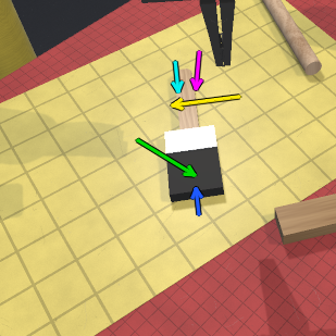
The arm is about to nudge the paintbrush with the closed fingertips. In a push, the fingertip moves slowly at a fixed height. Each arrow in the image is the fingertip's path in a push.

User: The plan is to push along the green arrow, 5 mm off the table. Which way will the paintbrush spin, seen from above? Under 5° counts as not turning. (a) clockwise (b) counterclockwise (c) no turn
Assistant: b
